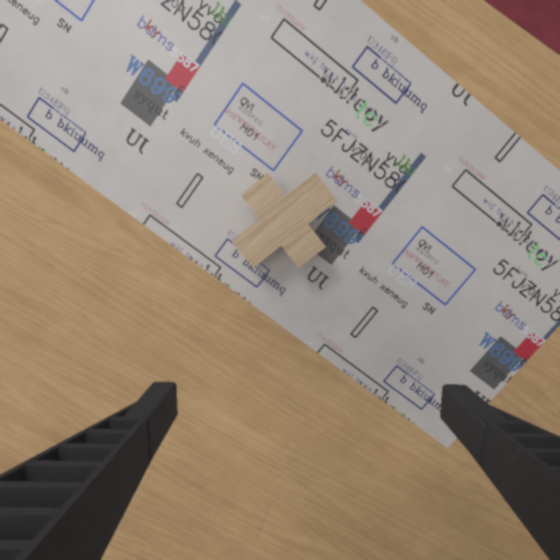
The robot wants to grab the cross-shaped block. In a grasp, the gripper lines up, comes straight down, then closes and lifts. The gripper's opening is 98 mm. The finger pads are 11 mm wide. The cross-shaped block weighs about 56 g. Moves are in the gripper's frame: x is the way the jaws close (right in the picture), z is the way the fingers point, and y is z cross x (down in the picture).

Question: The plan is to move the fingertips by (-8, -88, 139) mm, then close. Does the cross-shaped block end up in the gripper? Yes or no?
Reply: Yes
